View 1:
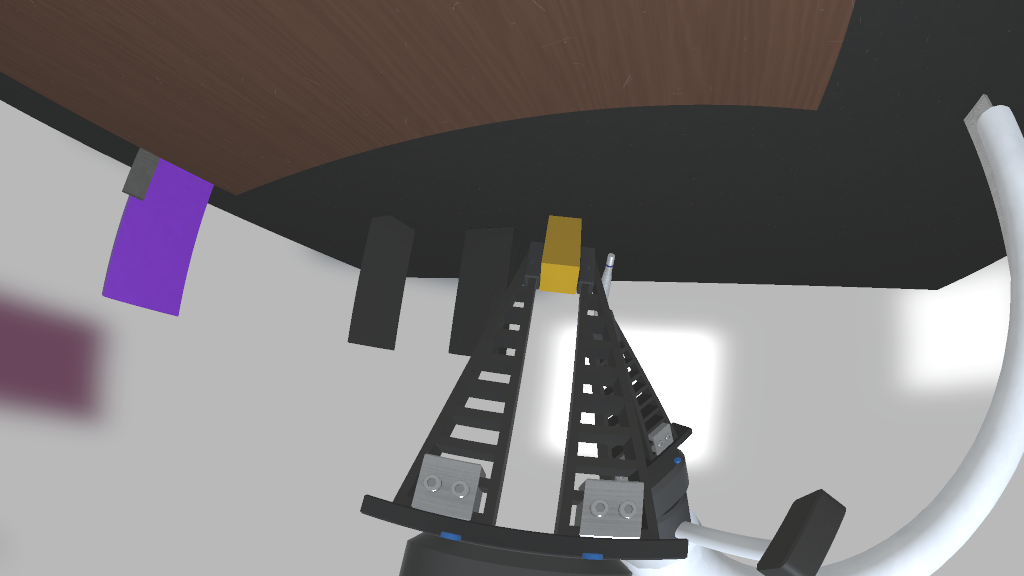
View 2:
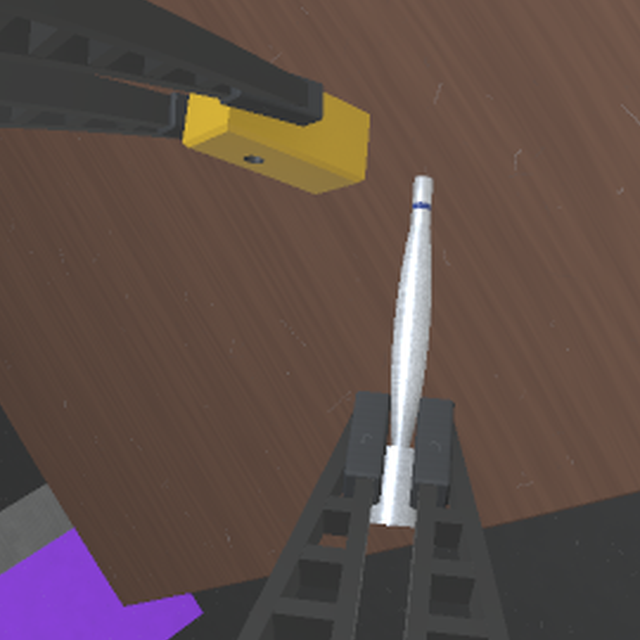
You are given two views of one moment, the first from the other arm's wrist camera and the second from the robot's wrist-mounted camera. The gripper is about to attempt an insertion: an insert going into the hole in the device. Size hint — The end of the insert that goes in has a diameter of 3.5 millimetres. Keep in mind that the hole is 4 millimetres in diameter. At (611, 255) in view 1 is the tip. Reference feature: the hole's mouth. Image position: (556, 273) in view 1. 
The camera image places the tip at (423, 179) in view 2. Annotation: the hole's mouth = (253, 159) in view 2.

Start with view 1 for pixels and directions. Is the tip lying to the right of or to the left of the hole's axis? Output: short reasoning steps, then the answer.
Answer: Tip at (611, 255), hole at (556, 273)
Gap along the axis ≈ 2.7 mm
Pushed straight in, it lands at (612, 250)
Its miss has a component of 51.6 px to the right
Scale that way ≈ 2.15 px/mm
Offset = 51.6 / 2.15 = 24.0 mm
Answer: Right
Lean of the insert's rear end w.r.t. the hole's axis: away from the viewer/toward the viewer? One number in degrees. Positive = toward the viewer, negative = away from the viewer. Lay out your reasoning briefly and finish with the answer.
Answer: Tip at (611, 255)
20 mm back along its center line: (605, 285)
If it were straight, that would be at (605, 285)
The difference has a component of 0.0 px toward the viewer
At about 1.27 px/mm, that's 0.0 / 1.27 = 0.0 mm
Its rear end leans asin(0.0 / 20) = 0° that way
Answer: 0
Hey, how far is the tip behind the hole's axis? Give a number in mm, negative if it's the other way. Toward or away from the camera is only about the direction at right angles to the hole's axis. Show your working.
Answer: View 1: tip at (611, 255), hole at (556, 273)
View 2: tip at (423, 179), hole at (253, 159)
Let g be the gap along the axis, d the offset away from view 1's camera, and s the offset to the right in view 1
s ≈ 24.1 mm
In view 1 it looks -11.7 mm out along the axis: 0.75 g - 0.65 d + 0.06 s = -11.7
In view 2 it looks -0.8 mm out along the axis: 0.93 g + 0.18 d - 0.31 s = -0.8
Solving: g = 2.7 mm, d = 23.3 mm
Answer: 23.3
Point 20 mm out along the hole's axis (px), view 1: (553, 304)
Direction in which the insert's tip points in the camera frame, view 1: [-0.01, -0.72, -0.69]
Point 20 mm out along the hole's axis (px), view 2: (242, 255)
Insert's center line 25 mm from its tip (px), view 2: (413, 305)
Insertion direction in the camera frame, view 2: [0.11, -0.99, 0.00]
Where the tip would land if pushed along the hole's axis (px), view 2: (424, 166)
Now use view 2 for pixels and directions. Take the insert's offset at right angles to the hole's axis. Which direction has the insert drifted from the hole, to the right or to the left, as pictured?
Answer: It has drifted to the right.
